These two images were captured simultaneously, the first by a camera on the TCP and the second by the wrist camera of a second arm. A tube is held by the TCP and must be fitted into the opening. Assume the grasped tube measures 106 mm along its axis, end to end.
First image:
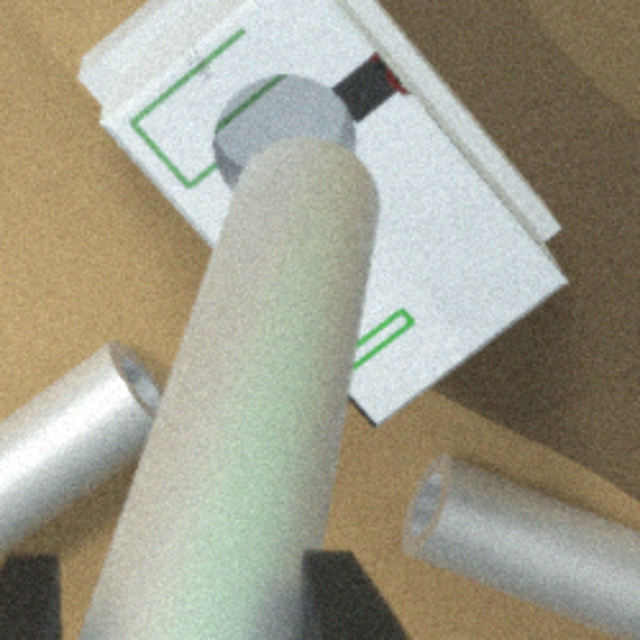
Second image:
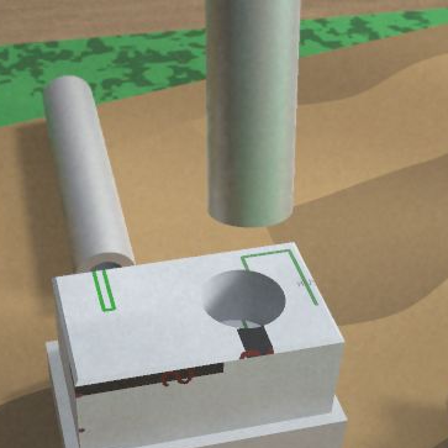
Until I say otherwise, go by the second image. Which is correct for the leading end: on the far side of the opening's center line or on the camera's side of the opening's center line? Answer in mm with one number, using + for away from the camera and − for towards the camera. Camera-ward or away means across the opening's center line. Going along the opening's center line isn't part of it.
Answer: -1.2

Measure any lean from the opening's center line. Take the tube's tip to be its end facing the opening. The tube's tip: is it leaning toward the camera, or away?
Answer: toward

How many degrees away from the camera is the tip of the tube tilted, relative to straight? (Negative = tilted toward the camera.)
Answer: -13°
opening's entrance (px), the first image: (284, 144)
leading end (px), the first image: (307, 203)
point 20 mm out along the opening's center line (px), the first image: (293, 184)
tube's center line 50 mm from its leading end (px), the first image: (255, 404)
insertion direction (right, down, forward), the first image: [-0.02, -0.31, 0.95]
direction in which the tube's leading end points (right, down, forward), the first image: [0.16, -0.43, 0.89]
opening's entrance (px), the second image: (242, 298)
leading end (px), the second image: (249, 208)
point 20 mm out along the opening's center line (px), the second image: (248, 237)
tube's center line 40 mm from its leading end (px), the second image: (252, 35)
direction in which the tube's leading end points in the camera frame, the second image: [0.04, 0.87, 0.50]
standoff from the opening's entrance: 29.4 mm
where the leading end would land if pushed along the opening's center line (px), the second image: (241, 301)
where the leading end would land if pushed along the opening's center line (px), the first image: (292, 142)
